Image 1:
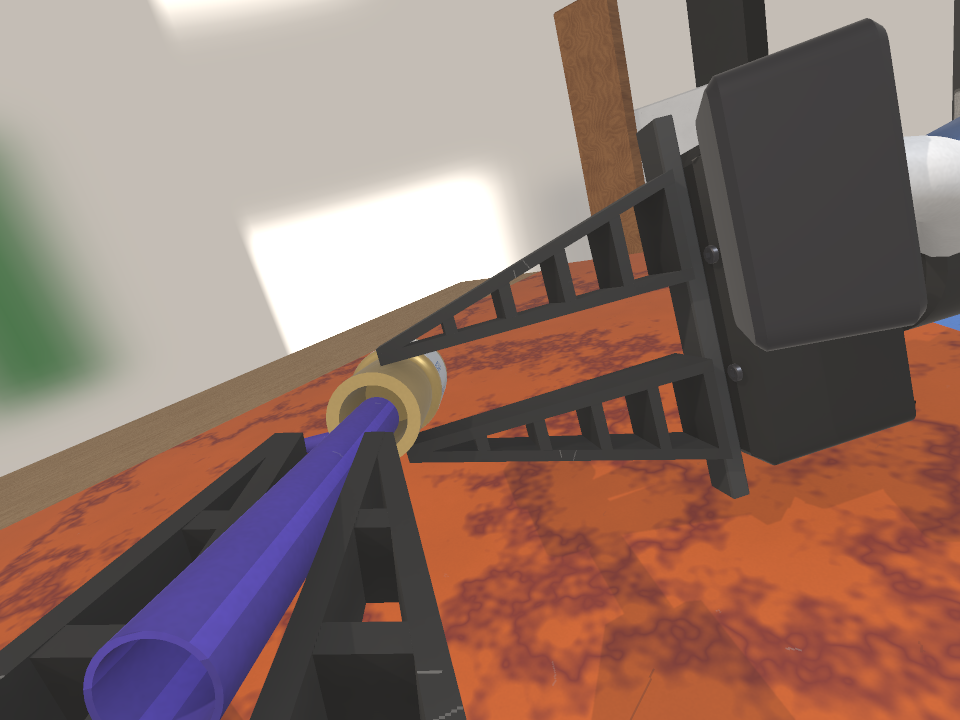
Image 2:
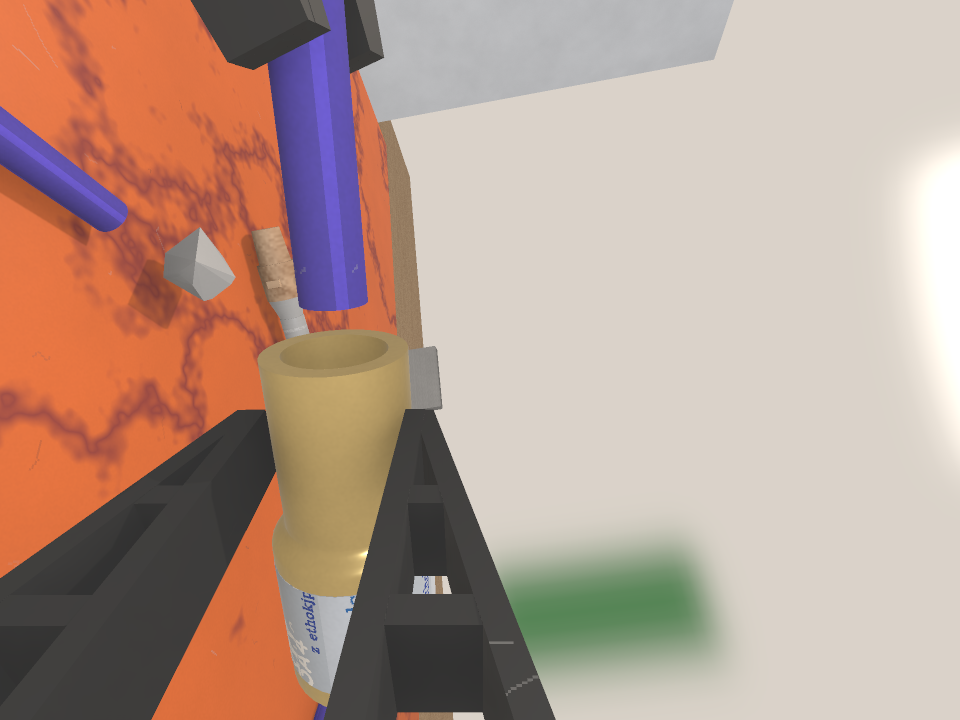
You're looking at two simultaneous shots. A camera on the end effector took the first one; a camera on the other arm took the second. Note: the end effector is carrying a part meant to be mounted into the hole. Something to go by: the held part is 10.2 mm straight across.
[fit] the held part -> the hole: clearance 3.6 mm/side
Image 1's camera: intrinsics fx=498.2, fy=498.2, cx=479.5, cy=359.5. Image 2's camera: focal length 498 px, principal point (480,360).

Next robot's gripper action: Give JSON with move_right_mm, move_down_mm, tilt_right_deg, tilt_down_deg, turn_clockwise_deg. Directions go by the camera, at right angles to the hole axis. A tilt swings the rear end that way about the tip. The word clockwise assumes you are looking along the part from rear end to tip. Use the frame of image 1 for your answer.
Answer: {"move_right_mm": -2.8, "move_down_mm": 2.5, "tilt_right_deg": 0, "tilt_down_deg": 0, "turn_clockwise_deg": 0}
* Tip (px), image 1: (377,418)
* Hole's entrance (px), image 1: (373,419)
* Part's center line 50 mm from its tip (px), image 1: (302,510)
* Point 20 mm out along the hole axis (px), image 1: (353,442)
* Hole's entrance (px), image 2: (335,350)
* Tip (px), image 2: (334,302)
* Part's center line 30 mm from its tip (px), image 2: (310,81)
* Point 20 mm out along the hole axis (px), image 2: (321,225)
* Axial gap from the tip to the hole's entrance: 8.9 mm
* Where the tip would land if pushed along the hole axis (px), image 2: (339,357)
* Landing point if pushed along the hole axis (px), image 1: (384,409)
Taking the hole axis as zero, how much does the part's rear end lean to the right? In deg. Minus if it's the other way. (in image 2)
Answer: 0.1
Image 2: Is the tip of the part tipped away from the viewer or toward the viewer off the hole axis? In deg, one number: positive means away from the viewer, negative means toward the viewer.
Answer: 0.0
